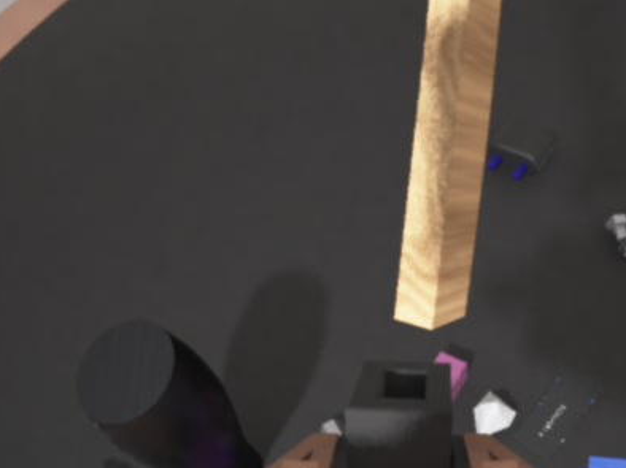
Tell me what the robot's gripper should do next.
Tilt the held peg's back end 6° left, pivoting on its tip. Roll it 29° counterclockwise, as seen from its back end. Shift the held peg 4.4 mm left and 0.6 mm away from the camera. Then slide it straight in.

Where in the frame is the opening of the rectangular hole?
(403, 383)

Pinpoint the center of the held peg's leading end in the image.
(430, 317)

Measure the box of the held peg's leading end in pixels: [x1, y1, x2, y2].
[394, 306, 464, 329]

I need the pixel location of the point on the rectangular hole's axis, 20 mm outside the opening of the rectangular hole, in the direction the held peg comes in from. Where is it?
(404, 268)

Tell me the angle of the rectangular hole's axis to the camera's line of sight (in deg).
66

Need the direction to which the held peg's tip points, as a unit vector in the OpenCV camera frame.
[-0.11, 0.98, 0.15]

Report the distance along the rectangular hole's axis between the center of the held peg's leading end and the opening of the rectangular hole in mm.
12.1 mm

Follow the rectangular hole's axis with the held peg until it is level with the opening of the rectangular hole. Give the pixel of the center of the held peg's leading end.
(429, 384)
